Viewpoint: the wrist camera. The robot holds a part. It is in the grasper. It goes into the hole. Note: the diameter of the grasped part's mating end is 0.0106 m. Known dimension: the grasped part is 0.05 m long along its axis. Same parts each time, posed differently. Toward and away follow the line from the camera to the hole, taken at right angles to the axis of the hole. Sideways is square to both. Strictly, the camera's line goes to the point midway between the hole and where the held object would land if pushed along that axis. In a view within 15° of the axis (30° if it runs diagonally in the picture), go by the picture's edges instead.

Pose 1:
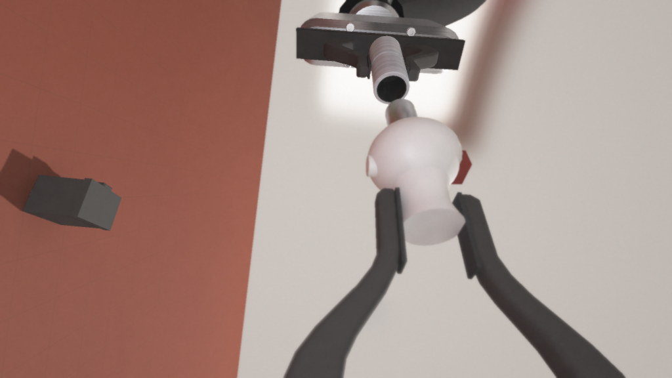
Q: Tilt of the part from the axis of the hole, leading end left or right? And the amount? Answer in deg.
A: Left, 3 degrees
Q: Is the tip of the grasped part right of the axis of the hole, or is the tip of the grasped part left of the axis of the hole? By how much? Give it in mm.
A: Right, 1.4 mm
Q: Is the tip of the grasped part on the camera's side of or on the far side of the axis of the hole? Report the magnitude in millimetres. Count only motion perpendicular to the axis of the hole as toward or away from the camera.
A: Far side, 0.8 mm
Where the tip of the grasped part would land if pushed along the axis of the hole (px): [395, 90]

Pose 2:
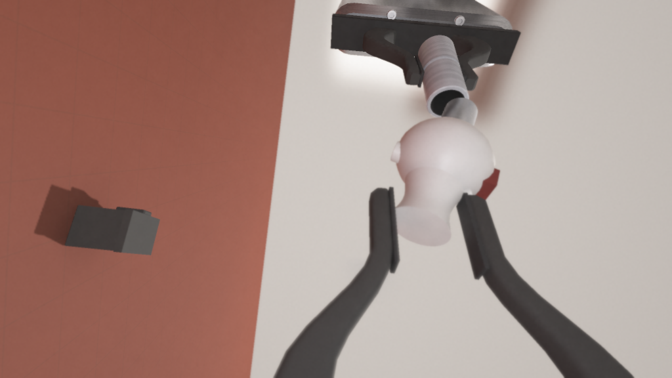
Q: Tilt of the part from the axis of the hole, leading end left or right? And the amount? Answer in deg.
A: Right, 19 degrees
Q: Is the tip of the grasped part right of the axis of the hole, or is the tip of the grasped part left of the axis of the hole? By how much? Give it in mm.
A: Right, 3.6 mm
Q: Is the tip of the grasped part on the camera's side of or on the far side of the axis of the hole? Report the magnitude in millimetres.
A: Far side, 2.0 mm
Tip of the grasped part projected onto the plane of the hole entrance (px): [459, 104]

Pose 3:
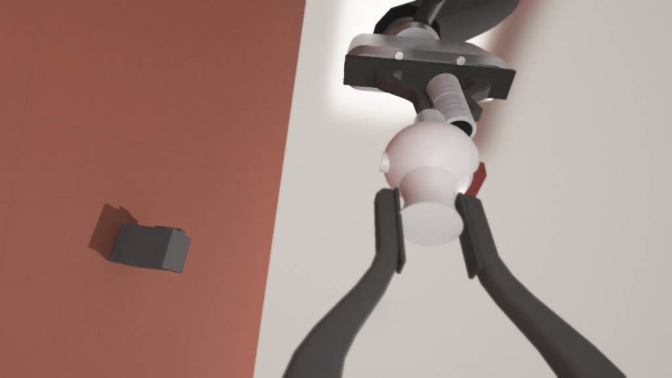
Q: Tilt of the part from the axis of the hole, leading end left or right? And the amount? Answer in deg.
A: Right, 6 degrees
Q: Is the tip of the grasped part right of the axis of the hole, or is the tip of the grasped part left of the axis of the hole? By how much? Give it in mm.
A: Left, 8.1 mm
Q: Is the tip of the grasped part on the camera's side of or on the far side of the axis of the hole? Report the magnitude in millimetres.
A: Camera's side, 10.9 mm
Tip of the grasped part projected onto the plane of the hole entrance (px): [428, 117]

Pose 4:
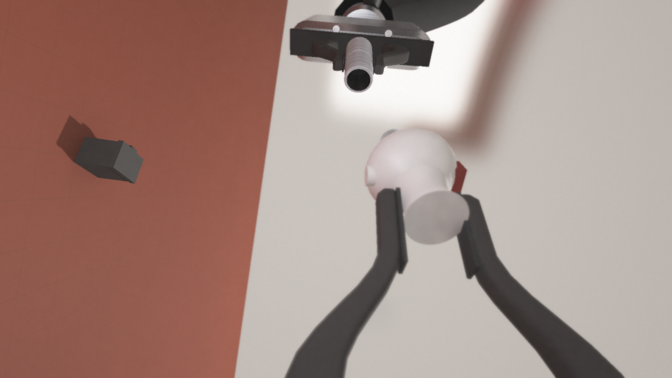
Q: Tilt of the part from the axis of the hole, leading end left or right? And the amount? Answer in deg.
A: Left, 8 degrees
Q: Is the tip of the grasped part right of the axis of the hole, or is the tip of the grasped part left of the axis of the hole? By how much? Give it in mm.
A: Right, 13.3 mm
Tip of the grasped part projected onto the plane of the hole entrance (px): [387, 80]

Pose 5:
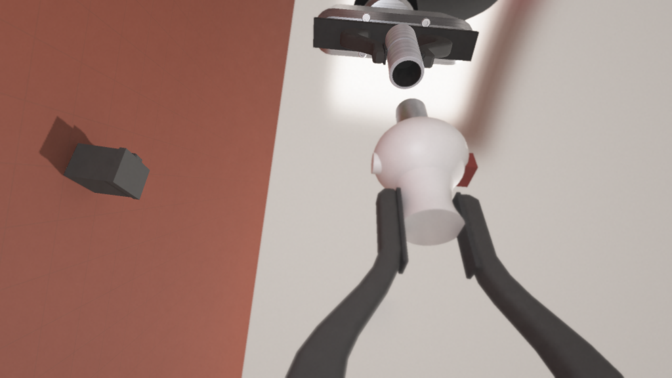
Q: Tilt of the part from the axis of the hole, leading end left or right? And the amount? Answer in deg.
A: 0 degrees
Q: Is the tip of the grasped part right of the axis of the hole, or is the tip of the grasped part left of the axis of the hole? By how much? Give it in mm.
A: Left, 1.0 mm
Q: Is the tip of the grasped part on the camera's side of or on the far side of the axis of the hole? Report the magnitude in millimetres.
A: Far side, 1.4 mm
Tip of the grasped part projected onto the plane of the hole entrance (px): [404, 77]

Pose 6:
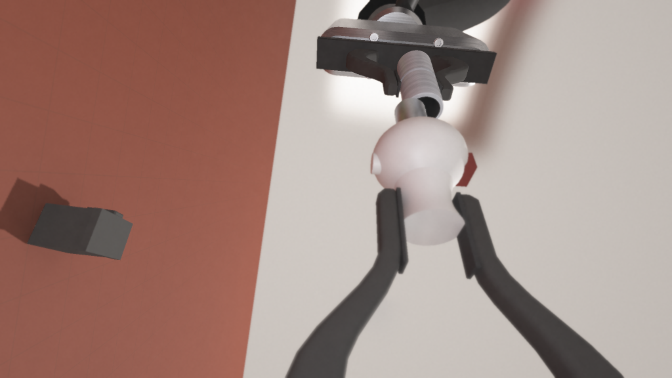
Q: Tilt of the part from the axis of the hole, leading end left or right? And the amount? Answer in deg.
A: 0 degrees
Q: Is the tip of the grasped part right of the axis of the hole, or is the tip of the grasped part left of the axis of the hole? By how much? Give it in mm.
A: Left, 4.7 mm
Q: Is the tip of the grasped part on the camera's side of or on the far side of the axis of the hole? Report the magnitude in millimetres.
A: Camera's side, 1.7 mm
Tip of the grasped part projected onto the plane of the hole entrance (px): [409, 110]
